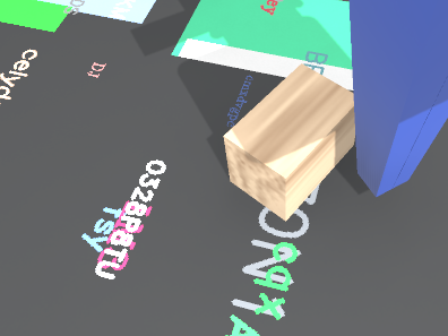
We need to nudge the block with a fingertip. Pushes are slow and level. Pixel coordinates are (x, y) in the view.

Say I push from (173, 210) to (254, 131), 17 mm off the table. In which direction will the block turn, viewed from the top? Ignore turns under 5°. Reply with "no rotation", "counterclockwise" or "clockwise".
clockwise
